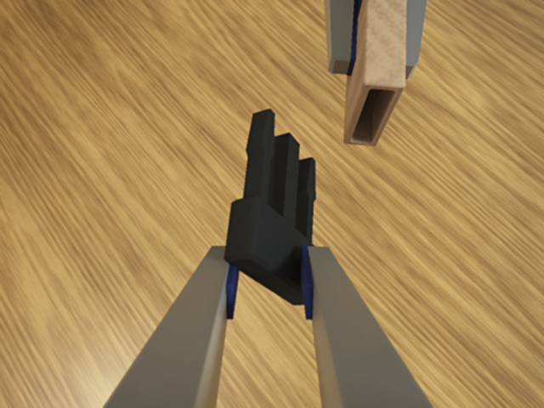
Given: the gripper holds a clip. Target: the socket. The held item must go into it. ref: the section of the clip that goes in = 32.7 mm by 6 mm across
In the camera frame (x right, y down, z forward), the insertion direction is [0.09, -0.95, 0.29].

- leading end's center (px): (286, 139)
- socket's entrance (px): (370, 119)
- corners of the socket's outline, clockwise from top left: (369, 88), (396, 90), (371, 144), (349, 142)
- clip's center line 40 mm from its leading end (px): (276, 263)
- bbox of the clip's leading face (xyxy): [251, 107, 316, 165]
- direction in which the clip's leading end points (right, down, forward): [0.08, -0.88, 0.47]
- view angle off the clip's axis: 54.5°
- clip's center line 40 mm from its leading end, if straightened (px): (274, 271)
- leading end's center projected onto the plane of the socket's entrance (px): (287, 128)

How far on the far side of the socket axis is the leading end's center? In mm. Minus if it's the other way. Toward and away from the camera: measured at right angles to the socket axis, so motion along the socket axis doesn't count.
8

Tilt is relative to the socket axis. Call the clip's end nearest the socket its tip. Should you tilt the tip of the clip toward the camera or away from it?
toward

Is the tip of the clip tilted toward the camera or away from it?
away

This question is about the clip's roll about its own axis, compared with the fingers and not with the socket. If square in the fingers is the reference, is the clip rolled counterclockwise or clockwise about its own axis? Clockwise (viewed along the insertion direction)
counterclockwise

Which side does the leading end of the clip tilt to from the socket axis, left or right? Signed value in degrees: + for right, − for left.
-1.2

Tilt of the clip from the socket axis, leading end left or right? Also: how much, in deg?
left, 1.2°

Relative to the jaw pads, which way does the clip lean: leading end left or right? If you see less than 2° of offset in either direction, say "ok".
right

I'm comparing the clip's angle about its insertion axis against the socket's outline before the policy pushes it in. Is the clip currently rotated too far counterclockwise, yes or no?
Yes.

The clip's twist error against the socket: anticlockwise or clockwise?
The twist error is anticlockwise.

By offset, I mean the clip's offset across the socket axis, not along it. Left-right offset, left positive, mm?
24 mm

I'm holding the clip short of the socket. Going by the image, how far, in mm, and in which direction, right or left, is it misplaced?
24 mm, left
